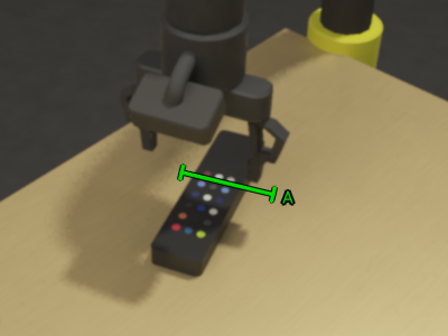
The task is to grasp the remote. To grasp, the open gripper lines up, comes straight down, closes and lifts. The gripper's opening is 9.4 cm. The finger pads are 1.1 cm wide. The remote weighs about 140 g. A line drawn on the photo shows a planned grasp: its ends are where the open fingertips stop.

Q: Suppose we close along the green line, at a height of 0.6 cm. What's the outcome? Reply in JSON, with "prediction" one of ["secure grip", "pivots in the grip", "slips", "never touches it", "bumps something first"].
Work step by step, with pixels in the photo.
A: Open fingertips: [181, 172] and [273, 194]
Way in: clear.
The fingers overlap it by 1.3 cm from their tips.
Width at the pads: 4.9 cm
Once gripped, the pads press on it head-on.
Weight: about 140 g
Center of mass: [211, 197], 2.8 cm horizontally from the middle of where it's gripped
The pads can hold that.
Answer: {"prediction": "secure grip"}
